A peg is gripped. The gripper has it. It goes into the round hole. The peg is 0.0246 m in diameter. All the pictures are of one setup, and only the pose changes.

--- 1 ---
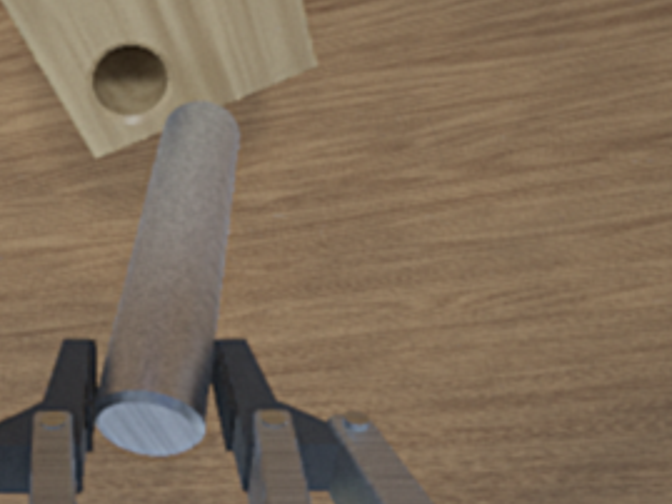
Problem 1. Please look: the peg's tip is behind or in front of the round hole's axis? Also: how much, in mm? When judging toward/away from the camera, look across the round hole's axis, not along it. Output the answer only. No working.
behind, 13.1 mm
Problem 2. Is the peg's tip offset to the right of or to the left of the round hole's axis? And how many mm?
right, 20.1 mm
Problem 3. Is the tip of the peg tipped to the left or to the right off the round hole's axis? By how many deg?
right, 12.7°
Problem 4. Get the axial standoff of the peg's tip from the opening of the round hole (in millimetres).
13.9 mm

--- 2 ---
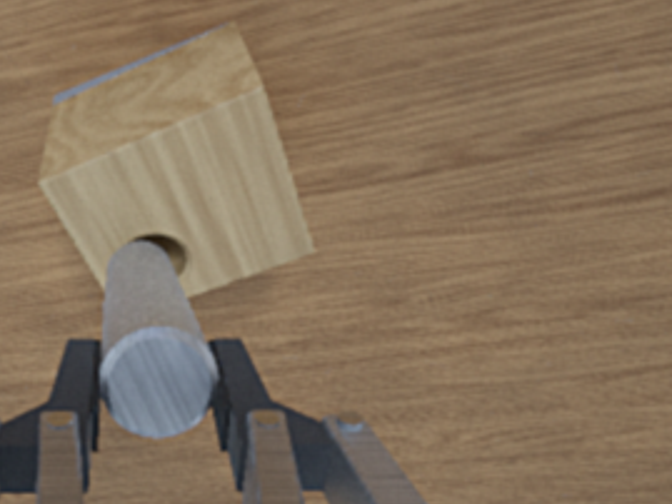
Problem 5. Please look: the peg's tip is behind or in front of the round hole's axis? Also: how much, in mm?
in front, 1.0 mm
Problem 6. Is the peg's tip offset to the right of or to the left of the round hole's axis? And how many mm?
left, 5.9 mm
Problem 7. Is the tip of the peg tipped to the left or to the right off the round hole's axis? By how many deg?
left, 2.1°
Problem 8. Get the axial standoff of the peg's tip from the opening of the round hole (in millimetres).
6.4 mm

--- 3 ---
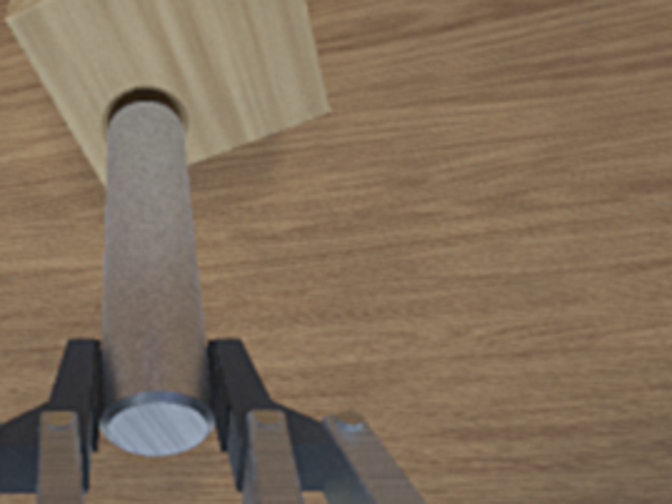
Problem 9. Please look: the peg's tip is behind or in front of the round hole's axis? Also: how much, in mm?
0.0 mm
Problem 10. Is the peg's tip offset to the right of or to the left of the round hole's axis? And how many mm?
0.0 mm
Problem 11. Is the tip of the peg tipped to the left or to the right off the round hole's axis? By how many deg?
0.0°
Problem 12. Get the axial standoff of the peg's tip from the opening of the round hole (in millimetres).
4.2 mm

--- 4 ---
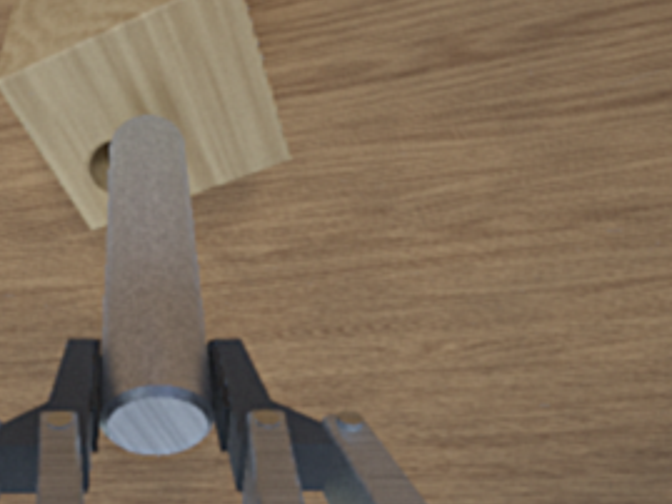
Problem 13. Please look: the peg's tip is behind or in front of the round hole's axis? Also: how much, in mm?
in front, 17.3 mm
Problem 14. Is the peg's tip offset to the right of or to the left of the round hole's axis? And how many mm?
right, 8.7 mm
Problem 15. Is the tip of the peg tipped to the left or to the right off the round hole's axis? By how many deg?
right, 0.4°
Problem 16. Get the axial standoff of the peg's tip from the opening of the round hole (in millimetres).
10.5 mm

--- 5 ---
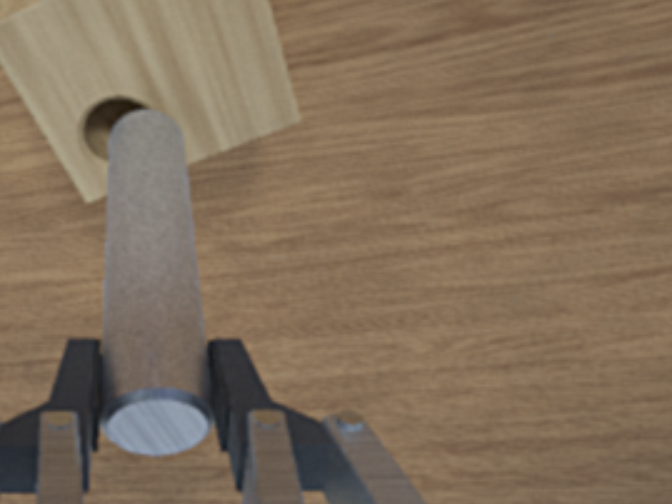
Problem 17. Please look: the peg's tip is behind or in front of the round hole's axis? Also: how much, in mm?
in front, 1.0 mm
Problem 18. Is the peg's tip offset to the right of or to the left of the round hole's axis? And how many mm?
right, 8.8 mm
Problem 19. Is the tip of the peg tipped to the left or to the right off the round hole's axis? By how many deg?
right, 0.2°
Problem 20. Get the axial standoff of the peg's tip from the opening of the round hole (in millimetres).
5.5 mm

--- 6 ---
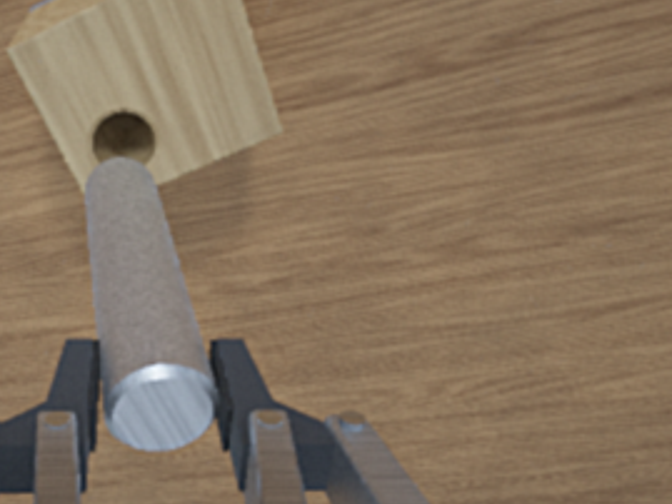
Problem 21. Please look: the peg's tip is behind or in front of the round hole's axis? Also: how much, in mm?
behind, 4.2 mm
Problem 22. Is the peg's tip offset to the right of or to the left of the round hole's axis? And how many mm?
left, 1.5 mm
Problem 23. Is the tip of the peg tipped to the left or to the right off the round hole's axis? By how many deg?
left, 4.8°
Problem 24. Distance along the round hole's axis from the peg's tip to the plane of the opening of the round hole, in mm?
Unclear from this far: probably 23 to 49 mm. A closer look would settle it.

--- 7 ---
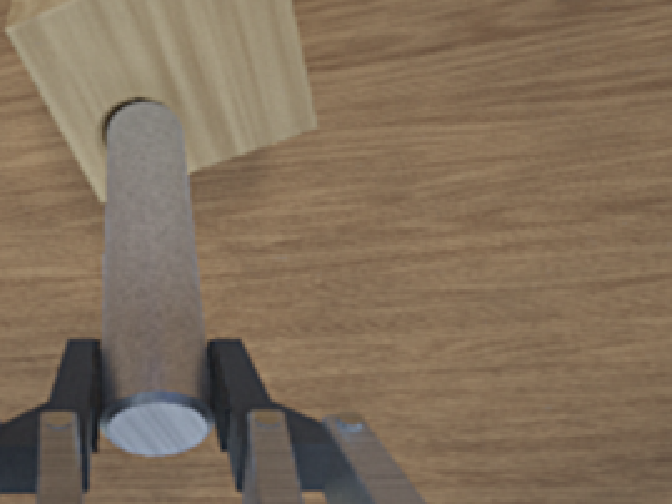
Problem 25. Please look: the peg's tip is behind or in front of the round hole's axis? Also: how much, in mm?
in front, 5.0 mm
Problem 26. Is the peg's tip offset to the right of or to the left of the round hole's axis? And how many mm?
right, 2.2 mm
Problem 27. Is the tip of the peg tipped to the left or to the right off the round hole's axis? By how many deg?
right, 0.5°
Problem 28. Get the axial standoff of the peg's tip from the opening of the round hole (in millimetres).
6.1 mm

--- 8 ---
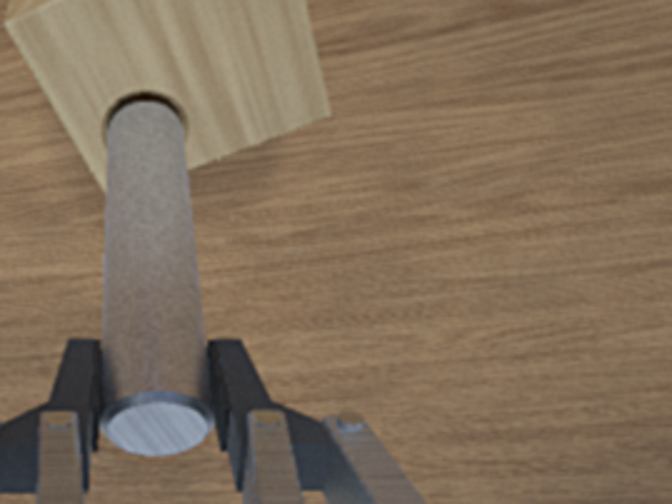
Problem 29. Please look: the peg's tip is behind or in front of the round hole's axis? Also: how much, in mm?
0.0 mm
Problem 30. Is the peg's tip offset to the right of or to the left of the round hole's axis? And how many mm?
0.0 mm
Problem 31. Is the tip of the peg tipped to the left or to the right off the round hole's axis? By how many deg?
right, 0.8°
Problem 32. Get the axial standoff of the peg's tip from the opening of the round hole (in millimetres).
1.5 mm
